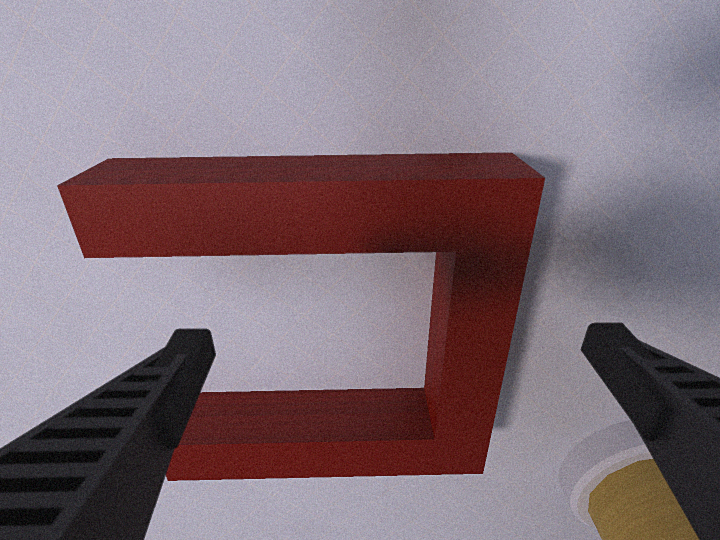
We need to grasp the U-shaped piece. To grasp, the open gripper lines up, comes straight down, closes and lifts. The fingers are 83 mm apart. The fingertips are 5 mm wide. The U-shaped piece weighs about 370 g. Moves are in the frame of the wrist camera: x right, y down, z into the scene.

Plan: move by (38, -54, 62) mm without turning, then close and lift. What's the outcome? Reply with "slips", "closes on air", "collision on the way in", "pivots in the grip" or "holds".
collision on the way in

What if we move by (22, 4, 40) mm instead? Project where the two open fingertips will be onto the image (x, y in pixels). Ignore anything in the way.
(327, 334) and (586, 330)

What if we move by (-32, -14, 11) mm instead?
(102, 278) and (435, 273)

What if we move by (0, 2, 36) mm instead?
(254, 330) and (522, 326)

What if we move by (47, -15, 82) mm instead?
(395, 273) and (592, 270)

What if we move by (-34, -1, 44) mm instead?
(156, 317) and (409, 313)

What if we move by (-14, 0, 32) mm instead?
(203, 323) and (480, 320)
